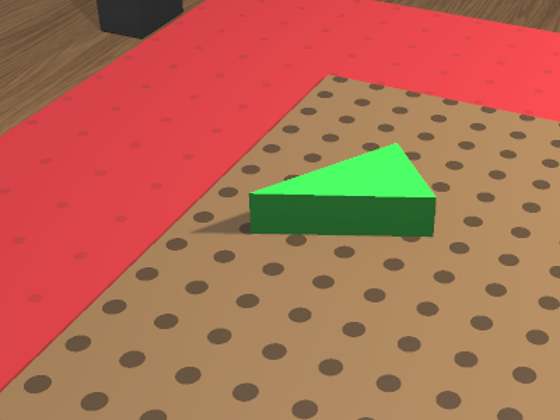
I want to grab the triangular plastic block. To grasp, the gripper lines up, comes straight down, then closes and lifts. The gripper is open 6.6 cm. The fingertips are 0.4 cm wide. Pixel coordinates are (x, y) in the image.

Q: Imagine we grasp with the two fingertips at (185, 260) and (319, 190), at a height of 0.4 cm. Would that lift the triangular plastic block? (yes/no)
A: no
